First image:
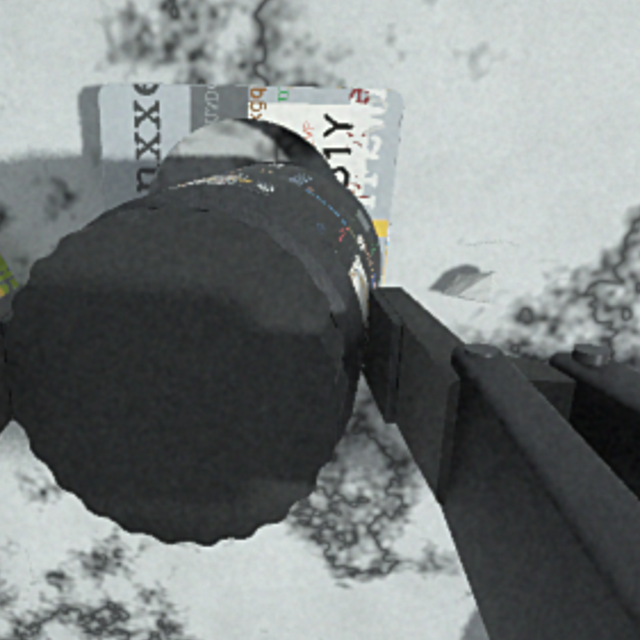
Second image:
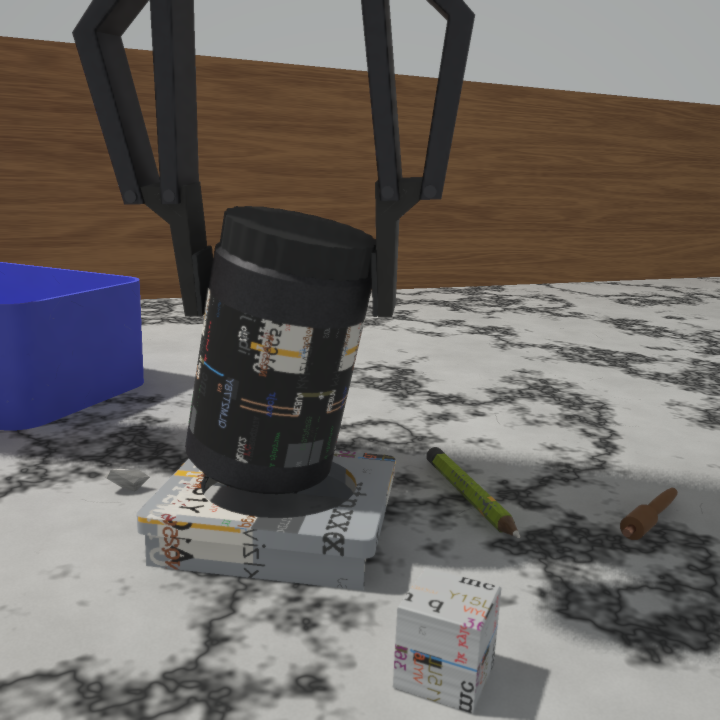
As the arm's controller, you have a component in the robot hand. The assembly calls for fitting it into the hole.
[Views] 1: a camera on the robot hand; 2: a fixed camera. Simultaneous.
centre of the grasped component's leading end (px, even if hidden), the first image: (280, 263)
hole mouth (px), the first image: (244, 224)
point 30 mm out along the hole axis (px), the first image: (237, 249)
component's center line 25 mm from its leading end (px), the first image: (262, 282)
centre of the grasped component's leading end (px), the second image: (258, 457)
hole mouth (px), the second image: (279, 482)
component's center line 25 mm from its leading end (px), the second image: (268, 405)
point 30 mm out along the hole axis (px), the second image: (280, 414)
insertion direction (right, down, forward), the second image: [-0.04, 0.96, 0.27]
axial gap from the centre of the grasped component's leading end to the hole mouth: 5.9 mm
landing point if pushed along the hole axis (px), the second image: (258, 469)
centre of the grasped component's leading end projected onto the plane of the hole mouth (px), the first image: (280, 258)

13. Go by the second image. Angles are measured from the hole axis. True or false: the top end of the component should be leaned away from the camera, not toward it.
True

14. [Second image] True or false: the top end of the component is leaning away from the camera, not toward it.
False

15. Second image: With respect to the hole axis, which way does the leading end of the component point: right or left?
left

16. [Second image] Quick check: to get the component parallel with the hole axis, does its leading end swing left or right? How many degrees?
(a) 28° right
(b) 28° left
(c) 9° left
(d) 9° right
d

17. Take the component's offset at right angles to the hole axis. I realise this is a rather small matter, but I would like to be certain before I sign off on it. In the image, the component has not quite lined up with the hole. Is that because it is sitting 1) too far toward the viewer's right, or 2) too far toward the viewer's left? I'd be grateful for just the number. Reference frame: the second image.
2

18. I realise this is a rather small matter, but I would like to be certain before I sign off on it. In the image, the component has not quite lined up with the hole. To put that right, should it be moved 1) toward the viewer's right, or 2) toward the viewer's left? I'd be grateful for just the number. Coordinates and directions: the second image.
1

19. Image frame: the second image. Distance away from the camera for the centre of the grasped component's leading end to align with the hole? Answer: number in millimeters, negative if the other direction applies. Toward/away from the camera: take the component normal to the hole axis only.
-13.4

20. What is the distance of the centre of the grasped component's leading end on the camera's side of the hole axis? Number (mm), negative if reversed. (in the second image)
-13.4

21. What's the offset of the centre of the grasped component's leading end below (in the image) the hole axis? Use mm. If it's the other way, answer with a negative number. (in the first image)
10.9

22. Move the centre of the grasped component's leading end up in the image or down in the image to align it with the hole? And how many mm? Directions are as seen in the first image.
10.9 mm up
